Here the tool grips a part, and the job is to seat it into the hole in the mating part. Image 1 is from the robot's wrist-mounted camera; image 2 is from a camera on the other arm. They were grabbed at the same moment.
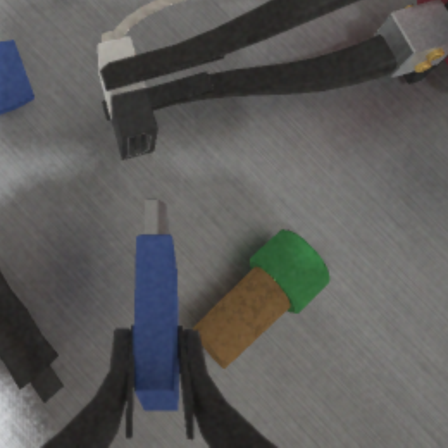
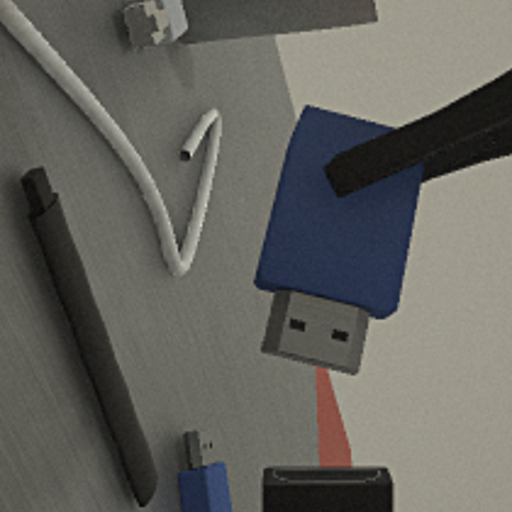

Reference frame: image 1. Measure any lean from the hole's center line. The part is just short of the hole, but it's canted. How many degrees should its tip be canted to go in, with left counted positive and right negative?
+15°
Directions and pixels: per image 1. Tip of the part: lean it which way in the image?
Left
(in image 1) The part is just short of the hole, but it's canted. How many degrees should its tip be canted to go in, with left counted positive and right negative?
+15°
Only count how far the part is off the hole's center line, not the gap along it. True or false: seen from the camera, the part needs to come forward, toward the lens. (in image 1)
True
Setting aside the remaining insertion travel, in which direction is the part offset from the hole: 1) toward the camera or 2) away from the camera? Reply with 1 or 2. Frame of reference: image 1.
2
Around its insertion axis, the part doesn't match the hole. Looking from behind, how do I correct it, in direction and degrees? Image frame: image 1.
Clockwise by 6°
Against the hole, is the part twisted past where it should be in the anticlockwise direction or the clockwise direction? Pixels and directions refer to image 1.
anticlockwise
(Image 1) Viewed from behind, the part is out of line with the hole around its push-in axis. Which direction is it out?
Counterclockwise
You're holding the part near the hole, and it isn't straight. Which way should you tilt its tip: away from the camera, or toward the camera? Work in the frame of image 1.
toward
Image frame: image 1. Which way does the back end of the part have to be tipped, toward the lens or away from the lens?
Away from the lens
